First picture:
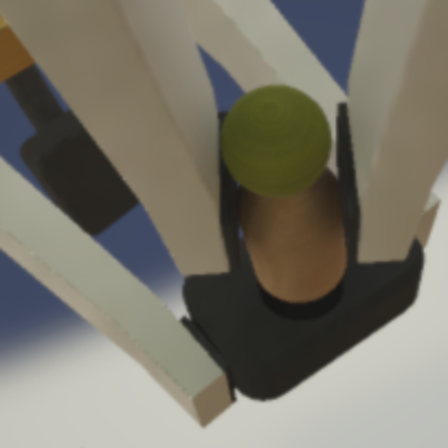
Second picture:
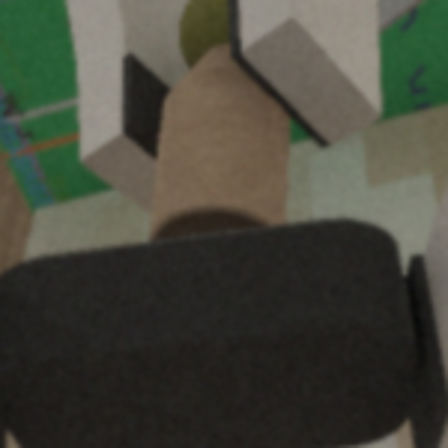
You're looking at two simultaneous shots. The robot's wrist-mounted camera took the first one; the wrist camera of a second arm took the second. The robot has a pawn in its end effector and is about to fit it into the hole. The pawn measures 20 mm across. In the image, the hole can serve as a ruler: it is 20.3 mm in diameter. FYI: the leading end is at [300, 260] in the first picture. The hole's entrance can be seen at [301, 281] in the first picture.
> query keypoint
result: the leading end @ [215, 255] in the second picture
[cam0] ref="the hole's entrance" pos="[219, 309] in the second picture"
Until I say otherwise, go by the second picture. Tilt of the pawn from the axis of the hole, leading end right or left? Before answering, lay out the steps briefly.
Leading end at [215, 255]
30 mm back along its center line: [227, 105]
If it were straight, that would be at [204, 98]
The difference has a component of 22.7 px right
At about 6.38 px/mm, that's 22.7 / 6.38 = 3.6 mm
Its rear end leans asin(3.6 / 30) = 7° that way, so its leading end points left
Answer: left
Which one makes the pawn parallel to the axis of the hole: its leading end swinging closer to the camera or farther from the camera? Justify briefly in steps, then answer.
Leading end at [215, 255]
30 mm back along its center line: [227, 105]
If it were straight, that would be at [204, 98]
The difference has a component of 8.6 px farther from the camera
At about 4.72 px/mm, that's 8.6 / 4.72 = 1.8 mm
Its rear end leans asin(1.8 / 30) = 3° that way, so its leading end points closer to the camera
Answer: farther
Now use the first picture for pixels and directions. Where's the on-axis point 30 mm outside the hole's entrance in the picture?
[296, 204]
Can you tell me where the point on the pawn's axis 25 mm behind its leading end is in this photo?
[289, 205]
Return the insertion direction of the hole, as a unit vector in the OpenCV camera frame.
[0.05, 0.52, 0.85]
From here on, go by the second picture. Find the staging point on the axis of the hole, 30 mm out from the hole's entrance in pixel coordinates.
[207, 144]
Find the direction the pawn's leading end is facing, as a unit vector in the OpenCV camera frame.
[-0.08, 0.89, -0.46]
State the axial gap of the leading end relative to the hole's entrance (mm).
9.3
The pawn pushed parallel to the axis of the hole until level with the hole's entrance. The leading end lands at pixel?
[220, 310]
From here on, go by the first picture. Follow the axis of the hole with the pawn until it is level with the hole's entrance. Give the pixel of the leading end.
[301, 281]
